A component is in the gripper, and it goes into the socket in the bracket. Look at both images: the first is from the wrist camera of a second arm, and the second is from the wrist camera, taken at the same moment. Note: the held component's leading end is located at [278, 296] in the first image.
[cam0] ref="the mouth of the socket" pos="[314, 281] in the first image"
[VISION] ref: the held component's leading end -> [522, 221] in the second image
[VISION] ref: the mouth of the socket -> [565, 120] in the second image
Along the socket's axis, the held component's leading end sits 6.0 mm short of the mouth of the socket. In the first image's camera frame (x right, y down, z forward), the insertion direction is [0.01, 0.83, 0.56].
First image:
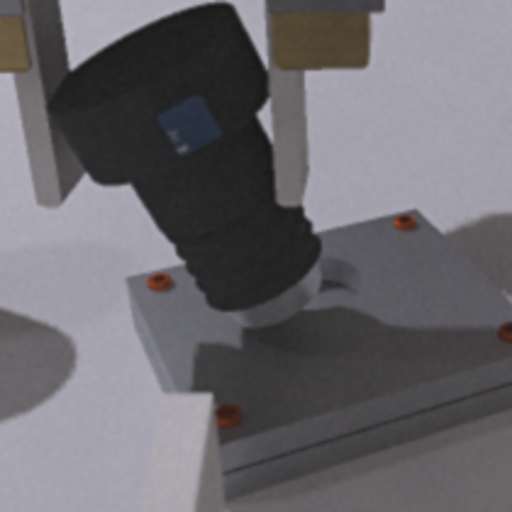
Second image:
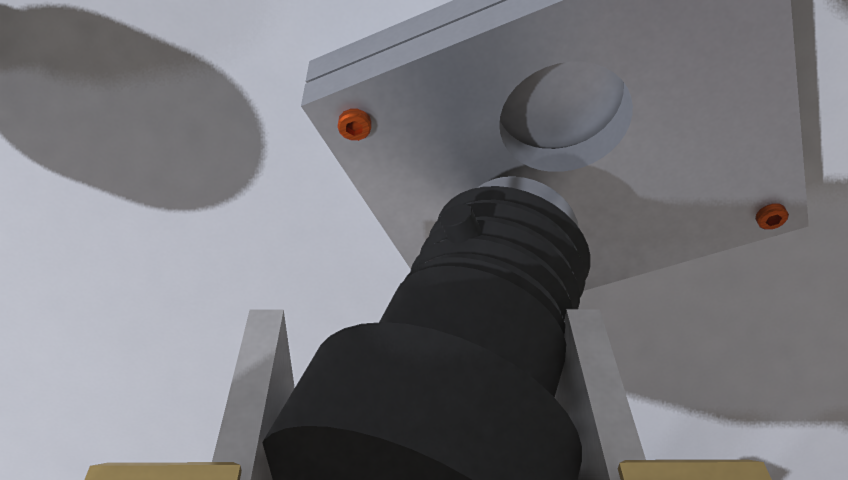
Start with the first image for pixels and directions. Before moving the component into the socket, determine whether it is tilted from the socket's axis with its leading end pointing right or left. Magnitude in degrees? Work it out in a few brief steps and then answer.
Leading end at [278, 296]
30 mm back along its center line: [198, 156]
If it were straight, that would be at [265, 142]
The difference has a component of 69.2 px left
At about 6.21 px/mm, that's 69.2 / 6.21 = 11.1 mm
Its back end leans asin(11.1 / 30) = 22° that way, so its leading end points right
So: Right, 22°
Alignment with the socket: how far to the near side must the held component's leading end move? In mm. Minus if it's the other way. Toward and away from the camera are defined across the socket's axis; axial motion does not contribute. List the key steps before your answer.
The first image: leading end at [278, 296], socket at [314, 281]
The second image: leading end at [522, 221], socket at [565, 120]
Let g be the gap along the axis, d the offset away from the first image's camera, and s the offset to the right in the first image
s ≈ -6.8 mm
In the first image it looks -2.2 mm out along the axis: 0.84 g + 0.54 d + 0.01 s = -2.2
In the second image it looks 12.5 mm out along the axis: 0.6 g - 0.77 d + 0.2 s = 12.5
Solving: g = 6.0 mm, d = -13.3 mm
So: -13.3
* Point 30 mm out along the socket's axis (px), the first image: [305, 139]
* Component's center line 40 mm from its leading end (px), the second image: [427, 451]
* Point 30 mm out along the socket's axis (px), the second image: [608, 276]
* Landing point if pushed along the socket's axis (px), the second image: [517, 194]
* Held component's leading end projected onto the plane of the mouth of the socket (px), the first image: [281, 324]
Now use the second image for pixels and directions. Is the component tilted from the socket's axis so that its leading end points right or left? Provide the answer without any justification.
Right
